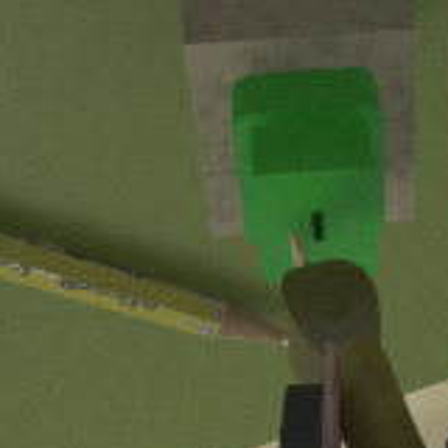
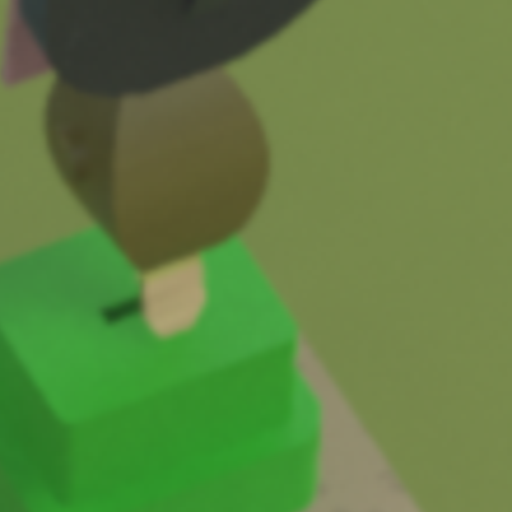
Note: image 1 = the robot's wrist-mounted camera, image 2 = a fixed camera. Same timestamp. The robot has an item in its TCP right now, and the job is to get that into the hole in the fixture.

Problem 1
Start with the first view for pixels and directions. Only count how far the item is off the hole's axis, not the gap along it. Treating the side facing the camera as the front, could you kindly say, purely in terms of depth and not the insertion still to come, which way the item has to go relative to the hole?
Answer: Toward the front
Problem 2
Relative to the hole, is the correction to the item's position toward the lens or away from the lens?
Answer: Toward the lens
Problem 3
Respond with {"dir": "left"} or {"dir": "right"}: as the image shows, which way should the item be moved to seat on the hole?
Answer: {"dir": "right"}
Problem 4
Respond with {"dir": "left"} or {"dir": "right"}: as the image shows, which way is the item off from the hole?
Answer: {"dir": "left"}
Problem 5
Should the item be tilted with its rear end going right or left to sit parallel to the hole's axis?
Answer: left
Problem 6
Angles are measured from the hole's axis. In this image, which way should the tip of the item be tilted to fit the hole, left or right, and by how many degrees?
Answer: Right, 13.0 degrees
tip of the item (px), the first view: (292, 238)
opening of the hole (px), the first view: (317, 227)
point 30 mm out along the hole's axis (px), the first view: (340, 416)
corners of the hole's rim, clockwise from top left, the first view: (311, 213), (322, 212), (323, 240), (313, 241)
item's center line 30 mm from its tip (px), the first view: (371, 416)
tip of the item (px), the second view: (175, 330)
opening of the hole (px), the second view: (134, 305)
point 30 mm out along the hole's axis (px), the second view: (146, 10)
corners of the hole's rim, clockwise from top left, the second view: (99, 310), (161, 286), (169, 299), (108, 323)
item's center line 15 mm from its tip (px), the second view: (158, 155)
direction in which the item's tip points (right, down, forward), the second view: [0.06, 0.74, 0.67]
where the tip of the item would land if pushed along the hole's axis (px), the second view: (175, 331)
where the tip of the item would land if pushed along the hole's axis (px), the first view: (291, 237)
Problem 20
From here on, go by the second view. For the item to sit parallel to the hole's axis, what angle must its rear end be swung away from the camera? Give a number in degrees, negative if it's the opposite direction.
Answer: -11.4
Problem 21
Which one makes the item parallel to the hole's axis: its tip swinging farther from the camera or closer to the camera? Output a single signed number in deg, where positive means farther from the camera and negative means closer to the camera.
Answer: 11.4
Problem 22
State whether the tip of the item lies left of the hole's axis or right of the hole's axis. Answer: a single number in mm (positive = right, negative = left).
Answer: 2.8
